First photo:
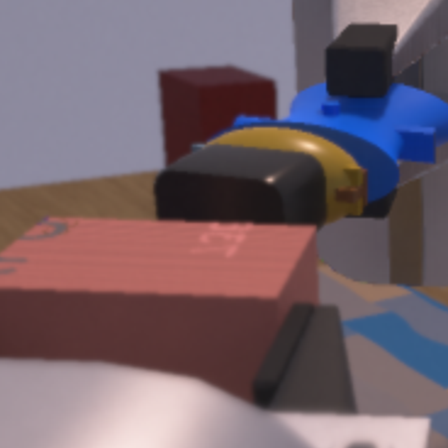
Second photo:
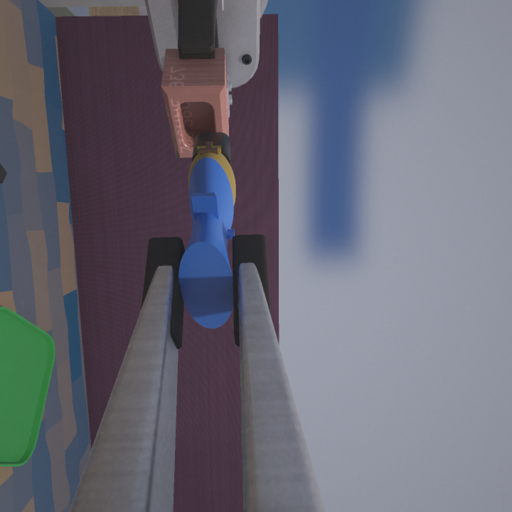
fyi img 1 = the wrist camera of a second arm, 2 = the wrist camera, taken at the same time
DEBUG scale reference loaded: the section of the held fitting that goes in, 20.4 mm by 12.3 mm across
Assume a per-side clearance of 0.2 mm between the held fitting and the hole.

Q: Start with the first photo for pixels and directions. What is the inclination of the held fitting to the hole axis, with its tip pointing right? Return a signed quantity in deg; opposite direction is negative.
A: -12.3
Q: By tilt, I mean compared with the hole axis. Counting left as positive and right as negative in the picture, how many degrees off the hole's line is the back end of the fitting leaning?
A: -12.3°
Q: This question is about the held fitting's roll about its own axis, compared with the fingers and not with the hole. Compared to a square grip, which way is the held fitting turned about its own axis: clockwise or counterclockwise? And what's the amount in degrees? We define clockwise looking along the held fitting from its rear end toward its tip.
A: 0.0 degrees
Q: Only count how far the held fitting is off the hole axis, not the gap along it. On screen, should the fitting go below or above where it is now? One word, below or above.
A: below
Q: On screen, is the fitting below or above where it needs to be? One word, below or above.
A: above
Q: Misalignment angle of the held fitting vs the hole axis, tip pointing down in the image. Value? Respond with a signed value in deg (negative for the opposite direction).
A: -0.4
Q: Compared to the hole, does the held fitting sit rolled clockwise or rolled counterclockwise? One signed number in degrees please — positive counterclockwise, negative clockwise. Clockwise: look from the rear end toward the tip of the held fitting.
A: 0.0
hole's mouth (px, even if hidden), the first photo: (199, 300)
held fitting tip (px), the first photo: (219, 216)
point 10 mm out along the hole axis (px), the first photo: (220, 271)
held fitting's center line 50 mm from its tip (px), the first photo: (350, 131)
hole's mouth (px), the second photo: (197, 126)
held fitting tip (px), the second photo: (213, 157)
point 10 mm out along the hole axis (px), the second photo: (196, 145)
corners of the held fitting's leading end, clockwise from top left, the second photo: (194, 132), (228, 131), (231, 179), (200, 180)
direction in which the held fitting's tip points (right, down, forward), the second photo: [-0.05, -0.73, 0.68]
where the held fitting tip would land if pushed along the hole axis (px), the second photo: (214, 128)
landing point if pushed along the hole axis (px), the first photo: (187, 254)
